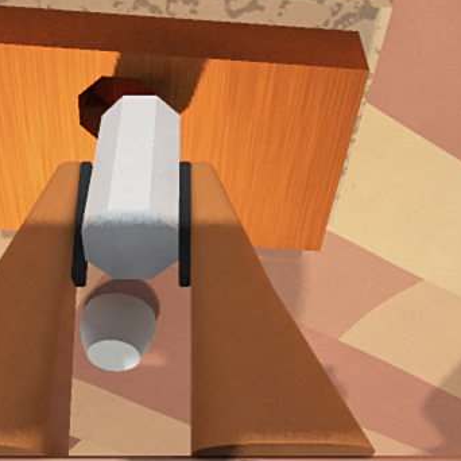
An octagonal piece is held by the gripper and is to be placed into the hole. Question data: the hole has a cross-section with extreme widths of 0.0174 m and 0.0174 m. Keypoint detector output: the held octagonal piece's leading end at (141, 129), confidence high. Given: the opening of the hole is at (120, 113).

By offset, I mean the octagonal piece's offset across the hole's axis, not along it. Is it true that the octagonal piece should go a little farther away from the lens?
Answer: Yes
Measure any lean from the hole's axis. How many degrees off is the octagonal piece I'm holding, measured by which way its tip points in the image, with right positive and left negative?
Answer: -1.7°
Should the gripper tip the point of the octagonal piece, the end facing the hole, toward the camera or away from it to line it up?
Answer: Toward the camera
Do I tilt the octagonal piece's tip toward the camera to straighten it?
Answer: Yes.
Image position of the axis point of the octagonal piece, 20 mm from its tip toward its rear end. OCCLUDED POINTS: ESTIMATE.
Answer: (136, 192)
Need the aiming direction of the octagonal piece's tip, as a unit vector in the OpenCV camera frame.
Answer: [0.00, -0.65, 0.76]
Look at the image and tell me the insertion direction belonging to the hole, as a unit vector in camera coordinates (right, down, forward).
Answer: [0.04, -0.68, 0.73]
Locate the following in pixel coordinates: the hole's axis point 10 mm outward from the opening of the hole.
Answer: (115, 142)
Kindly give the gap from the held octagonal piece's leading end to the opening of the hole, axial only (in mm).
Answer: 6.0
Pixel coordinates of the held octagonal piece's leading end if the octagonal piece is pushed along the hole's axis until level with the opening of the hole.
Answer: (144, 112)
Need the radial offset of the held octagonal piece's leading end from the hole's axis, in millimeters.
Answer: 4.9
